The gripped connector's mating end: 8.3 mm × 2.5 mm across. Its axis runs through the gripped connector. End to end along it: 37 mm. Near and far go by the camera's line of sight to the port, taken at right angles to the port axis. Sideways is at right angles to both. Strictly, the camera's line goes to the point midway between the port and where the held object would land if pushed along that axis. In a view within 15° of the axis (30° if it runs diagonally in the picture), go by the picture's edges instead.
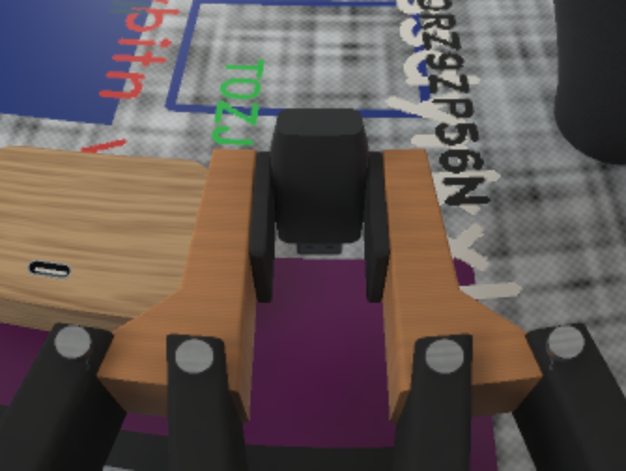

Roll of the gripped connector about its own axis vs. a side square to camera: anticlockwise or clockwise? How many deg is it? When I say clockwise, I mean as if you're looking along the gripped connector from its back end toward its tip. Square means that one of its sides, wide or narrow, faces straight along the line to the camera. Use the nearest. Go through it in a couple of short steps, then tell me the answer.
Across its tip, its midline runs from (296, 250) to (342, 250)
Square to the camera, that would run from (296, 250) to (342, 250)
So it's rolled about 0°
=> 0°
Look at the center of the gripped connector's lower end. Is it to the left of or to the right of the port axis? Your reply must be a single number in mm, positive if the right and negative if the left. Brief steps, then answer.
Tip at (319, 250), port at (49, 269)
Gap along the axis ≈ 7.9 mm
Pushed straight in, it lands at (319, 269)
Its miss has a component of 258.5 px to the right
Scale that way ≈ 5.21 px/mm
Offset = 258.5 / 5.21 = 49.6 mm
=> 49.6
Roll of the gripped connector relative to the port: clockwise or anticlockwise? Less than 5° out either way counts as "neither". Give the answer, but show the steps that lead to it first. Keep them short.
Across its tip, its midline runs from (296, 250) to (342, 250)
Matched to the port, that would run from (296, 250) to (342, 250)
So it's rolled about 0°
=> neither
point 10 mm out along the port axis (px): (33, 243)
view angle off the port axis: 34°
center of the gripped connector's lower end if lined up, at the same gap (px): (37, 249)
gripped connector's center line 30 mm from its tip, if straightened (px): (319, 150)
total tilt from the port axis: 0°
